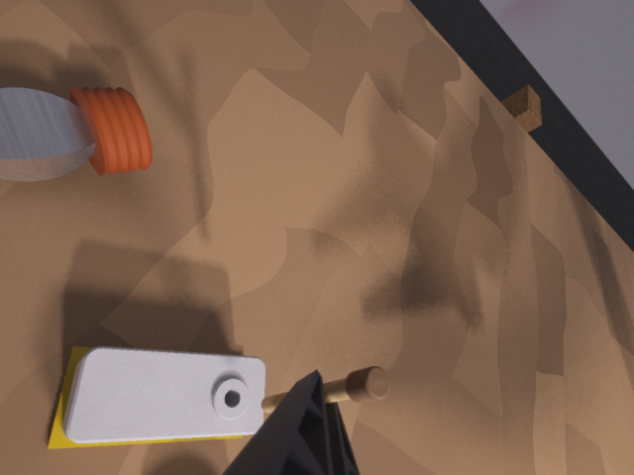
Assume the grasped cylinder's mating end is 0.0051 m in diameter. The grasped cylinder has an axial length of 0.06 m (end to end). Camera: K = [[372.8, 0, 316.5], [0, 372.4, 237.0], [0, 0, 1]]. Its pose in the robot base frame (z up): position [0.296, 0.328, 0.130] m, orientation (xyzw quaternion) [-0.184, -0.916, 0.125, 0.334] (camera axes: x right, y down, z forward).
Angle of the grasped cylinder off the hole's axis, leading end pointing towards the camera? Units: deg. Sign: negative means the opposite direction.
-3
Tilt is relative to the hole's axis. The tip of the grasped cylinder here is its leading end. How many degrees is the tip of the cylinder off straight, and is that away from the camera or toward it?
3°, away from the camera
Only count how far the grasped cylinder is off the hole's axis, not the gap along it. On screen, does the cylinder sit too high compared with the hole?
No
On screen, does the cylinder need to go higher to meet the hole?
Yes
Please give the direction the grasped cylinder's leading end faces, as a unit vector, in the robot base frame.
[-0.01, 0.08, -1.00]
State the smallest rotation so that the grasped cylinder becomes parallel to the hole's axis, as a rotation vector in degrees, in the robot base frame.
[-5, -1, 0]
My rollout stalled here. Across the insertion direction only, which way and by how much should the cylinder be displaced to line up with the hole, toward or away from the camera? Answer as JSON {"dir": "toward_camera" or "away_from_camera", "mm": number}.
{"dir": "toward_camera", "mm": 6.7}
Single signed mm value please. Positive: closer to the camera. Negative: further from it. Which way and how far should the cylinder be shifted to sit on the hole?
6.7
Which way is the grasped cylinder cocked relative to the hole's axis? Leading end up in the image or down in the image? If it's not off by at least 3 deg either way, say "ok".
Down
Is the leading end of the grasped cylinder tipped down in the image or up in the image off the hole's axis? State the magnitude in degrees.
Down, 4 deg
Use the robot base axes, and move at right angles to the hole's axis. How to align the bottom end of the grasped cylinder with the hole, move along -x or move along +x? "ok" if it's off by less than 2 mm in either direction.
+x
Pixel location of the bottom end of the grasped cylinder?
(267,404)
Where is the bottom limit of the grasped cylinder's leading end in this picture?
(268,412)
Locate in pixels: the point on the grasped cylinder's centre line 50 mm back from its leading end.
(352,387)
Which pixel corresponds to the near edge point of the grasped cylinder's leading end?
(261,405)
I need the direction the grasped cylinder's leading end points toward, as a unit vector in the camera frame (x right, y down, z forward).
[-0.52, 0.42, 0.74]
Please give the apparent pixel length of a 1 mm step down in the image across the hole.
2.9
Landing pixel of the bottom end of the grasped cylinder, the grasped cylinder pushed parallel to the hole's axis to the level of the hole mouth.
(248,405)
